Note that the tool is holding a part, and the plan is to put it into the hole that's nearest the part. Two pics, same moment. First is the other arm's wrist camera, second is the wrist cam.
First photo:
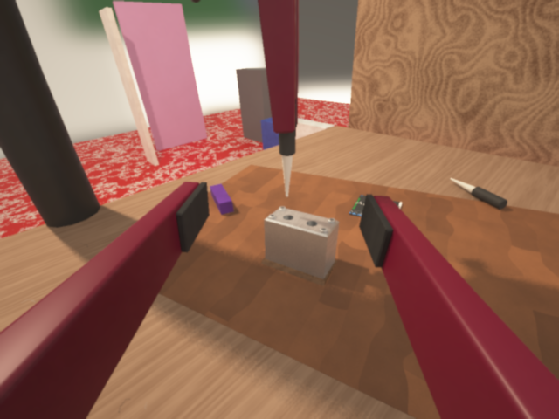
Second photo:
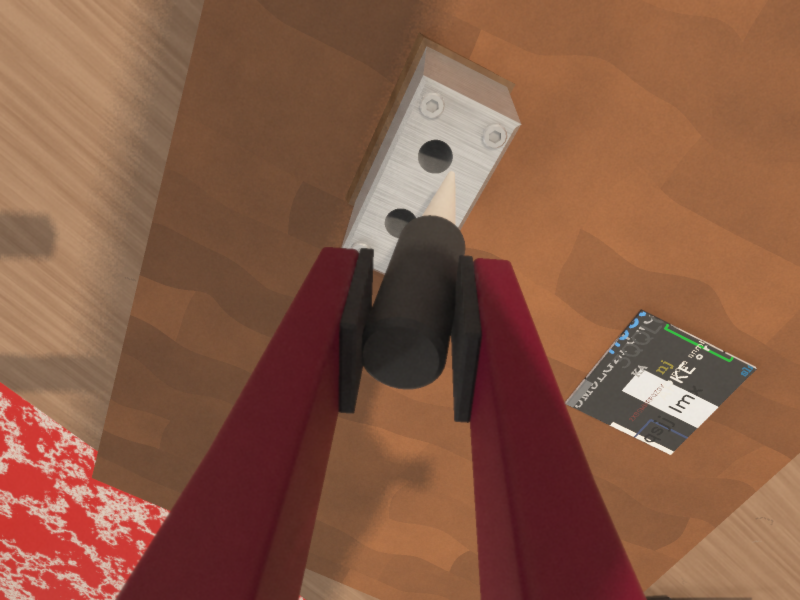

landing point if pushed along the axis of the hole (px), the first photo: (286, 215)
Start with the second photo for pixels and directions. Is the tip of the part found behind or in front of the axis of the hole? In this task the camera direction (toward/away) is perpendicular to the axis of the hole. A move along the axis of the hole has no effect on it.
in front
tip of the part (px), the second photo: (451, 174)
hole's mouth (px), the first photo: (288, 217)
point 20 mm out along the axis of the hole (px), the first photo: (288, 197)
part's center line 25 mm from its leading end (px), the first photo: (287, 170)
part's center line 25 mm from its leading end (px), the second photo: (440, 213)
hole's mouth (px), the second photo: (435, 156)
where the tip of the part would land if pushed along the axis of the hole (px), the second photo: (450, 150)
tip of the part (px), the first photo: (286, 196)
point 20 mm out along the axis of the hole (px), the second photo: (434, 182)
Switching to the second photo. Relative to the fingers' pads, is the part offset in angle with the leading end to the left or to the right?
right
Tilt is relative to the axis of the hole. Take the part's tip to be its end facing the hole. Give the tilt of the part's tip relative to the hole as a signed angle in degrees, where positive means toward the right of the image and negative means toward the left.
+6°
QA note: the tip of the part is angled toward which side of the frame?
Right
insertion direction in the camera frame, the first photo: [0.00, 0.90, 0.44]
